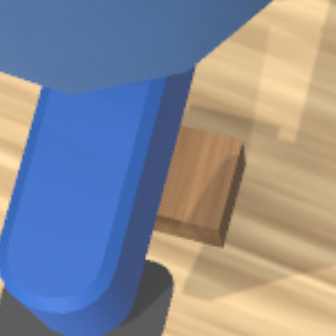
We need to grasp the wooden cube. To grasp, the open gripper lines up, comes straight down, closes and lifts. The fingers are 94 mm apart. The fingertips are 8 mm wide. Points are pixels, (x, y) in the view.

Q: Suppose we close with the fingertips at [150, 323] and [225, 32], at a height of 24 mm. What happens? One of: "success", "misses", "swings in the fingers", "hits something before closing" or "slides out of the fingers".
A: success
